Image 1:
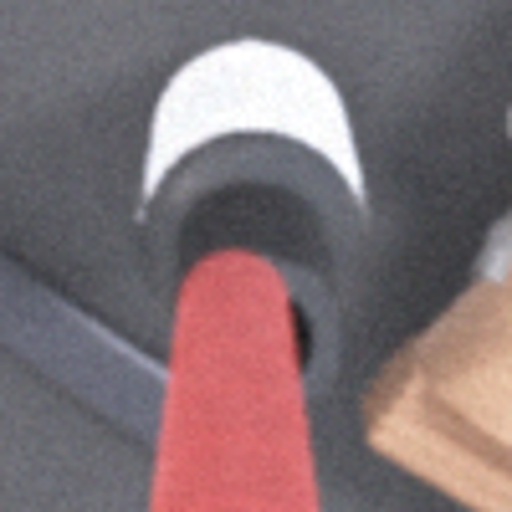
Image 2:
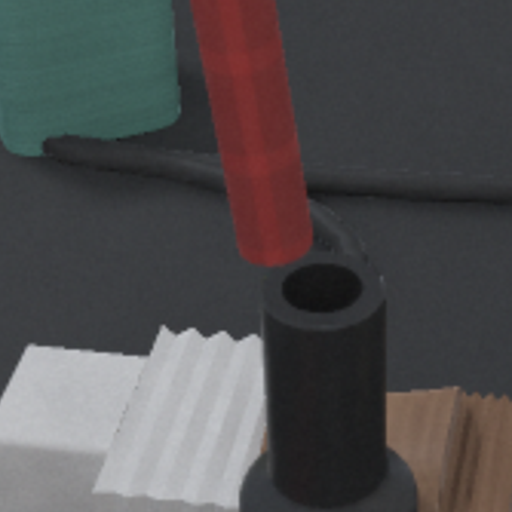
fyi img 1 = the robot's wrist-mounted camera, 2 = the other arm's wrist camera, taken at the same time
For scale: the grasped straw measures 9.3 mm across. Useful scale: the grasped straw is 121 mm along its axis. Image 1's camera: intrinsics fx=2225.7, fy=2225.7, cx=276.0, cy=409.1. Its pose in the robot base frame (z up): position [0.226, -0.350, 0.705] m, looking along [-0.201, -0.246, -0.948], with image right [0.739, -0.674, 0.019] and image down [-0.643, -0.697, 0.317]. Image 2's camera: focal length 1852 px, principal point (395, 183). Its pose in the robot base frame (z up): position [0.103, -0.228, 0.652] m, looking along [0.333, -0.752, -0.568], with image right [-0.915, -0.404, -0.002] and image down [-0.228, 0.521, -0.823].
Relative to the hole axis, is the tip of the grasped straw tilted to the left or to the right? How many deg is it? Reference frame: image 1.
0°
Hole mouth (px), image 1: (257, 342)
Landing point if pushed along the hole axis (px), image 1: (233, 272)
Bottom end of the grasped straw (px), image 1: (233, 304)
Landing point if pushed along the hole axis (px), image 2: (279, 310)
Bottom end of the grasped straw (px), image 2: (275, 241)
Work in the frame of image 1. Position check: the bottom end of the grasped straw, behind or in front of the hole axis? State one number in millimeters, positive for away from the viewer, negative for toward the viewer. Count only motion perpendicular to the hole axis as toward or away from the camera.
-6.7
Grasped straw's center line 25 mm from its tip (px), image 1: (234, 359)
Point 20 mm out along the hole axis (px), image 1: (260, 410)
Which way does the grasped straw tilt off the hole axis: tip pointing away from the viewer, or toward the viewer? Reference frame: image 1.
Away
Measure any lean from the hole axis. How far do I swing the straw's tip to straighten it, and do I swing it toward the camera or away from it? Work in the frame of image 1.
6°, toward the camera
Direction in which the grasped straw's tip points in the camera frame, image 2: [0.10, 0.79, 0.60]
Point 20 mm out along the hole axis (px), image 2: (318, 157)
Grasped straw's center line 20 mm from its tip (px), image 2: (251, 108)
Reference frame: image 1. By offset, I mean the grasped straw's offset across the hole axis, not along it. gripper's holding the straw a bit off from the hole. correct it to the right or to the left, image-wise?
to the right
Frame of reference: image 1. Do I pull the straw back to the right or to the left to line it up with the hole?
right
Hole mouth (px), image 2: (322, 287)
